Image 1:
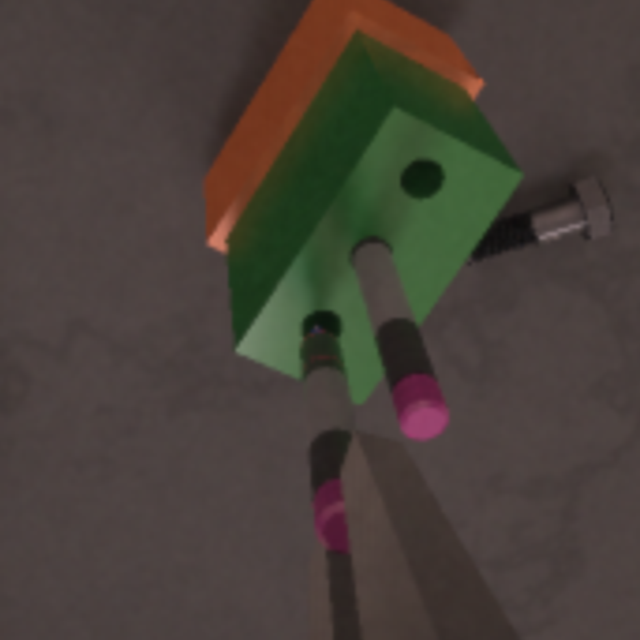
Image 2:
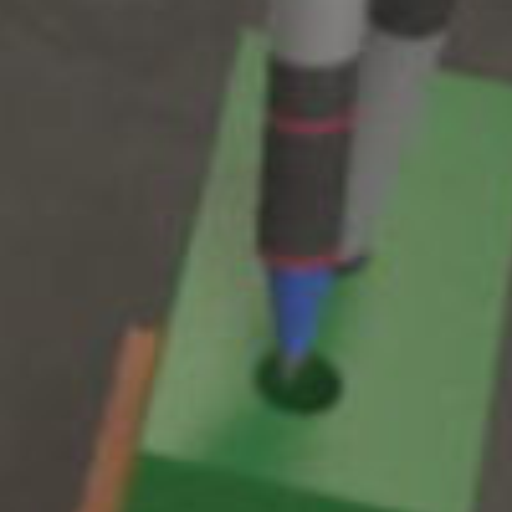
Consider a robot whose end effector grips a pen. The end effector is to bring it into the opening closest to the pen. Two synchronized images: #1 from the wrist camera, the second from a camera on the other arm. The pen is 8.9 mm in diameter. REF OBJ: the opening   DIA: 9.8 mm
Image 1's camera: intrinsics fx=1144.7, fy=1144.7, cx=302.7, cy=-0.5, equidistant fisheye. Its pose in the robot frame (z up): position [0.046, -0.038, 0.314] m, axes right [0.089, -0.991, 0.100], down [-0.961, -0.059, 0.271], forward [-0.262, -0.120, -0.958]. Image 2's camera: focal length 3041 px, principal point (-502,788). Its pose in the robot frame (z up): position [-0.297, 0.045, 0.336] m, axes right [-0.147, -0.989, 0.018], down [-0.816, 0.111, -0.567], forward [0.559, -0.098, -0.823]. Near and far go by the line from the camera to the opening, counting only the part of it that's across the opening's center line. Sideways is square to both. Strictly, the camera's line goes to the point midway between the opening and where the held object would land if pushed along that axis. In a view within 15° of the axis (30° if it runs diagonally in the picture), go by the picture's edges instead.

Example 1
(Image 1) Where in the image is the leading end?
(317,327)
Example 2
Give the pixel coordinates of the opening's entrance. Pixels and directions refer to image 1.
(321,328)
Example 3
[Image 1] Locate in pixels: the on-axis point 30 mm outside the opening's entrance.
(338,404)
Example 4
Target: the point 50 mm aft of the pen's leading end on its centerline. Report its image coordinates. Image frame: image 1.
(328,407)
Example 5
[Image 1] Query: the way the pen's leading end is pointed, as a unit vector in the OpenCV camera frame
[-0.03, -0.02, 1.00]
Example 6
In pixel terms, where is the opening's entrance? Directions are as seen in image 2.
(297,381)
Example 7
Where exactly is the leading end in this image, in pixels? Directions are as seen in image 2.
(288,379)
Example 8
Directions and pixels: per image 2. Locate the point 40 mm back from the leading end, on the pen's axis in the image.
(314,43)
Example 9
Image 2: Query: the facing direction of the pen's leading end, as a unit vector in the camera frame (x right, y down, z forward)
[0.11, 0.74, 0.66]
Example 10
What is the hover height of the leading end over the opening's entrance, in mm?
0.3 mm
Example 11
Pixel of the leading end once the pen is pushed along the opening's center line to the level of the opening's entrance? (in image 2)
(287,381)
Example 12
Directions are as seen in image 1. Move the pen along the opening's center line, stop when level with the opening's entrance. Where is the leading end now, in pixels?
(317,327)
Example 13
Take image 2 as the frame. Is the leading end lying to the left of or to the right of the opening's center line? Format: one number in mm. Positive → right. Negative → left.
-1.0
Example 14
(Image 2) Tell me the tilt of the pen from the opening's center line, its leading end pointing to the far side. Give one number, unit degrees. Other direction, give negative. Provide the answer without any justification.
-10
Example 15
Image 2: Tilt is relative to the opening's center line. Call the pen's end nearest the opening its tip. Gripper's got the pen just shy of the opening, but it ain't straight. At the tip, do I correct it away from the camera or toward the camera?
Away
